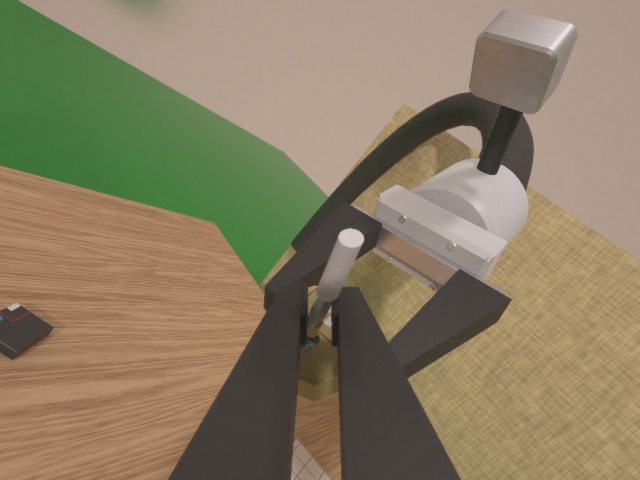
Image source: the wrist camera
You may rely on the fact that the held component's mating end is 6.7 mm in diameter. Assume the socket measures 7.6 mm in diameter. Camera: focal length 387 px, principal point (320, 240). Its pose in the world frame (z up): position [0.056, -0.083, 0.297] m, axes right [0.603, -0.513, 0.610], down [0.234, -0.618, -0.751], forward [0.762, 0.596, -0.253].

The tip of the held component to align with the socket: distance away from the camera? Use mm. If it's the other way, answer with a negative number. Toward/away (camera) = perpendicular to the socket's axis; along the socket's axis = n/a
0.1

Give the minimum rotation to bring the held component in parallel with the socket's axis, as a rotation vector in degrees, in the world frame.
[-5, -11, -5]

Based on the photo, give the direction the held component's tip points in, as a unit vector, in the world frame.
[0.55, 0.12, -0.83]

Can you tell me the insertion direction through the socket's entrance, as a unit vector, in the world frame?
[0.70, 0.00, -0.71]

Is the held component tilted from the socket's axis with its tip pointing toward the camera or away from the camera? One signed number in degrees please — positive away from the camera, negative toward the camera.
0.7

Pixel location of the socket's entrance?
(311, 338)

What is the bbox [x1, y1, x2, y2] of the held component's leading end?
[303, 323, 318, 337]

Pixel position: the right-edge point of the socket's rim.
(319, 338)

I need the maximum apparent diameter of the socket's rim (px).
17

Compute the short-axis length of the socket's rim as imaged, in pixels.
15

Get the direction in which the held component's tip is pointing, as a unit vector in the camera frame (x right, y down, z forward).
[-0.24, 0.67, 0.70]

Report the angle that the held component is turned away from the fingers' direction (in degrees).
75.0

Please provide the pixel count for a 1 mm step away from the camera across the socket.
2.0

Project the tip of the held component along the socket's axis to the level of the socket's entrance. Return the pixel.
(310, 338)

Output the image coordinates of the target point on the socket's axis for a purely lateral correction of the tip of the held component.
(311, 330)
